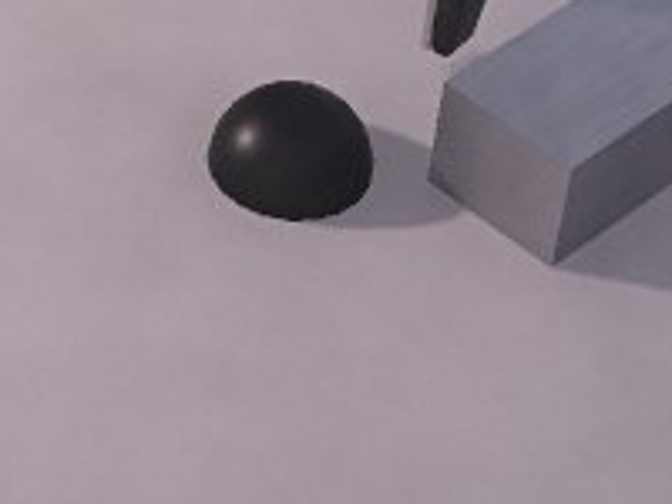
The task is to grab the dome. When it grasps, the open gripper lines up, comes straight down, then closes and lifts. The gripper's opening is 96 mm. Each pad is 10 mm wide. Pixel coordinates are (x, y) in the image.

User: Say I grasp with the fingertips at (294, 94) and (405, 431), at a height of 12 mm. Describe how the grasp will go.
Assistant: A finger hits the dome on the way in.
